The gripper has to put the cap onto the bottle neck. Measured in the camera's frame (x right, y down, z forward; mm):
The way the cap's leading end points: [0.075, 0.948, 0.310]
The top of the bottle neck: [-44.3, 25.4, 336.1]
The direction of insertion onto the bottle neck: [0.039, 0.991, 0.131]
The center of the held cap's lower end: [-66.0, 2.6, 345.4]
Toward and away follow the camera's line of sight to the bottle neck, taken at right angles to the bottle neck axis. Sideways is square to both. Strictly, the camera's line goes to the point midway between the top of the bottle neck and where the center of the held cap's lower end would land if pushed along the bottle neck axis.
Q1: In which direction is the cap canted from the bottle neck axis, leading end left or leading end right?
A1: Right

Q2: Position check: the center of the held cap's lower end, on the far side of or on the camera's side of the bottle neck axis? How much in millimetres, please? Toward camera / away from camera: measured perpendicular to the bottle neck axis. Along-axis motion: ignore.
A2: 15.5 mm to the far side

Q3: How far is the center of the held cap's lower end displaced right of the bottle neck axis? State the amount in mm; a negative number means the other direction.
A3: -18.5

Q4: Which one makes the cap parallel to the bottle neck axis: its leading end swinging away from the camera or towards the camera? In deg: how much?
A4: 10° towards
